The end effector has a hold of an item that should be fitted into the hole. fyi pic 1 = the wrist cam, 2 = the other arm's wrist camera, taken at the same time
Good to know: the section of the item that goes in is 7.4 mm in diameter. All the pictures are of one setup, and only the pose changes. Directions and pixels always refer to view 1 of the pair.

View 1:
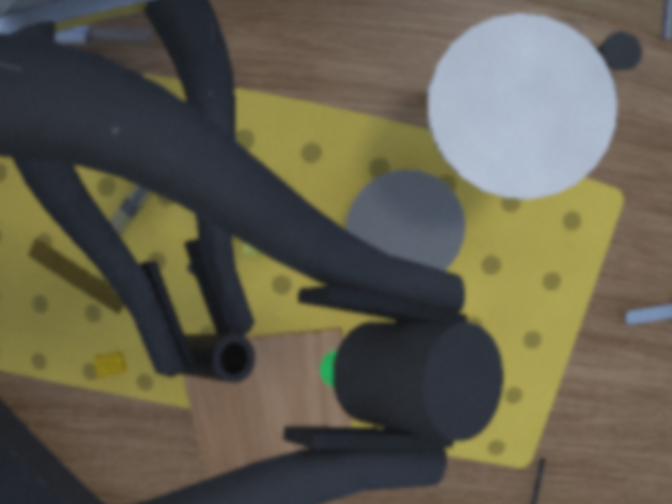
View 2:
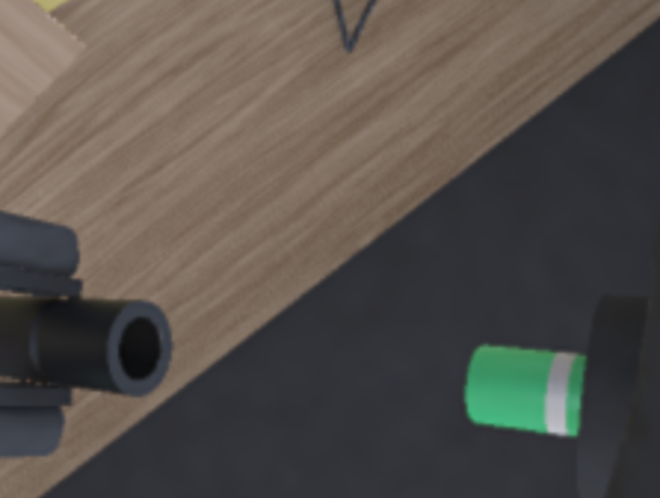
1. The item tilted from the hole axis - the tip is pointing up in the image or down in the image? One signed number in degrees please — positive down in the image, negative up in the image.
0

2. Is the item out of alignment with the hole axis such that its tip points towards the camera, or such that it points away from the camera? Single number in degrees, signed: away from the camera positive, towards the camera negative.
0

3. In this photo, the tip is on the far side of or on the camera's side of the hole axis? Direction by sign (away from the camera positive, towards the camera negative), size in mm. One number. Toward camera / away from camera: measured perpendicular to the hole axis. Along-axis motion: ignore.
0.0
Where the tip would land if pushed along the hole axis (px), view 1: [234, 358]
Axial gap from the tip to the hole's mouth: 43.6 mm

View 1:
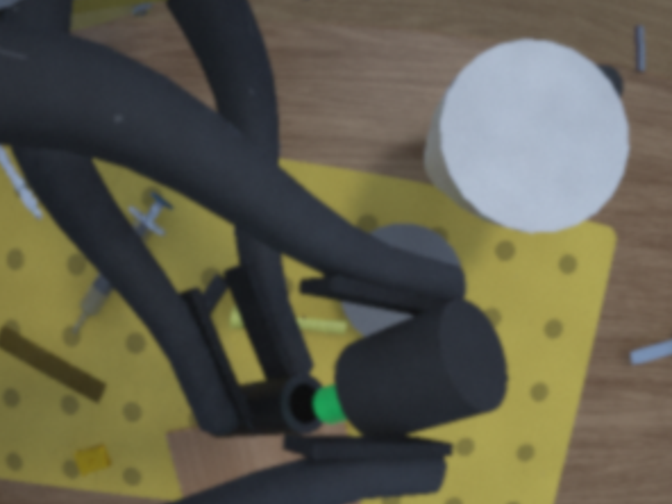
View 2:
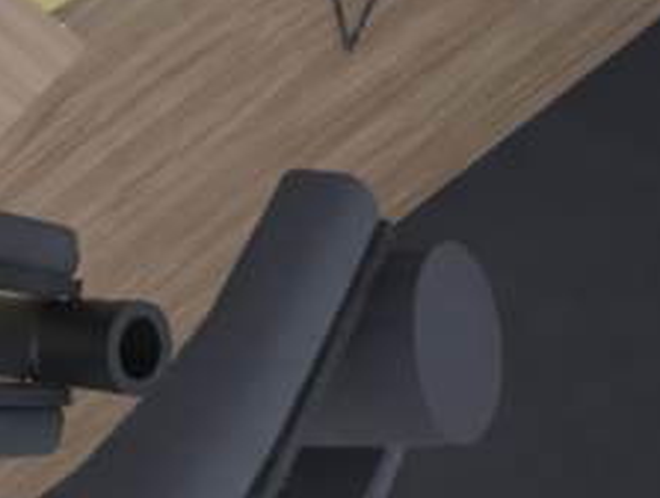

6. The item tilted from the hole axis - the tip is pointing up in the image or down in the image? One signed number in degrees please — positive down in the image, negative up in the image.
10

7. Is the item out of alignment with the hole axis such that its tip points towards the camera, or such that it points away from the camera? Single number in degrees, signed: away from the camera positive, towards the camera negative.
-5

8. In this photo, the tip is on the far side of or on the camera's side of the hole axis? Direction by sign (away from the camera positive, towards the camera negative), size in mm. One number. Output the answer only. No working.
-1.2
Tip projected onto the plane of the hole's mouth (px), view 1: [300, 408]
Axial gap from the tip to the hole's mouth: 8.6 mm
